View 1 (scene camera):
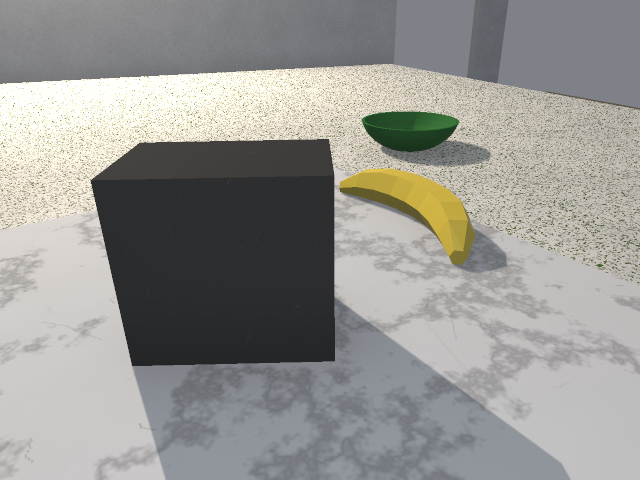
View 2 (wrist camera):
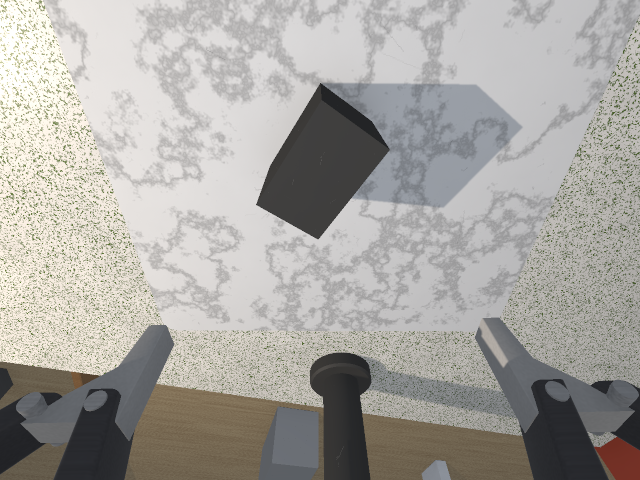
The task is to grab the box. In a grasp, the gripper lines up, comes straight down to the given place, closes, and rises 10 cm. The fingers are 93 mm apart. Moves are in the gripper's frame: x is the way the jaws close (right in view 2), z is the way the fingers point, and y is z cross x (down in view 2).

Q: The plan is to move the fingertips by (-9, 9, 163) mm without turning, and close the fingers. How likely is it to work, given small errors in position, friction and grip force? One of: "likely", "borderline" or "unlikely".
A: borderline

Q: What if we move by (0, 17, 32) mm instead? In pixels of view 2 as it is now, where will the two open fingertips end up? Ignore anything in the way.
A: (211, 300) and (434, 295)

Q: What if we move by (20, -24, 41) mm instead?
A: (249, 202) and (501, 196)
